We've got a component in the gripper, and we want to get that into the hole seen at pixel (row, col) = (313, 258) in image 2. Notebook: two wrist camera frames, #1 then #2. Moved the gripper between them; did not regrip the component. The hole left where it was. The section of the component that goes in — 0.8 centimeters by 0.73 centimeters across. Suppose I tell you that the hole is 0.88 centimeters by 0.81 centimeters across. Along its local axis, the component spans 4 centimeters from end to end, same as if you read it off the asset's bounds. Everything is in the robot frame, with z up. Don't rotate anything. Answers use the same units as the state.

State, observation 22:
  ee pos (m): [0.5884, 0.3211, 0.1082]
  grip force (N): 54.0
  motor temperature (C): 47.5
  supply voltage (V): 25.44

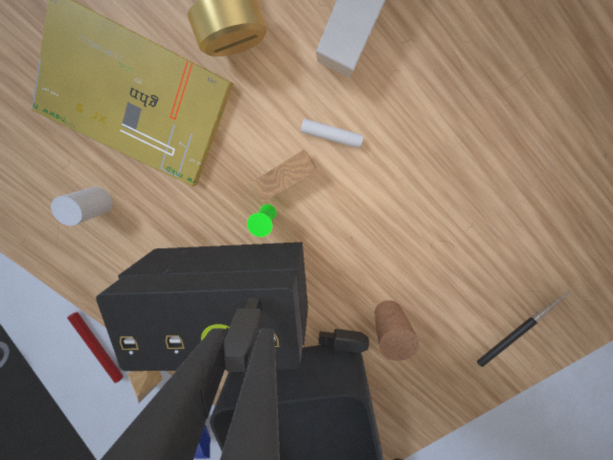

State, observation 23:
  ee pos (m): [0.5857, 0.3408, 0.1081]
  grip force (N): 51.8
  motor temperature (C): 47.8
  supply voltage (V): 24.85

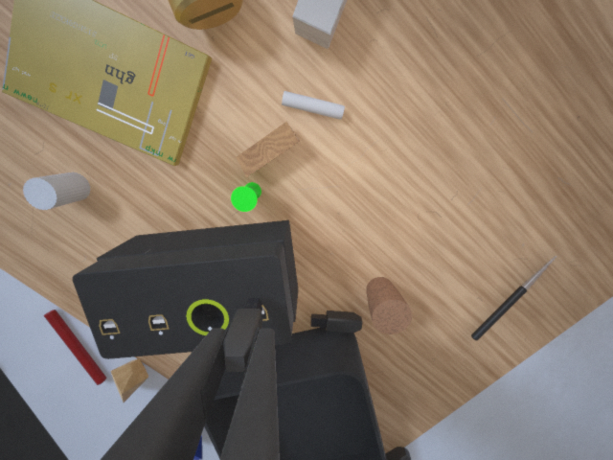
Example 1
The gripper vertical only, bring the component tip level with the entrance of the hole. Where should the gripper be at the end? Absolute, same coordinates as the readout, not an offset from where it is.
[0.5857, 0.3408, 0.1021]
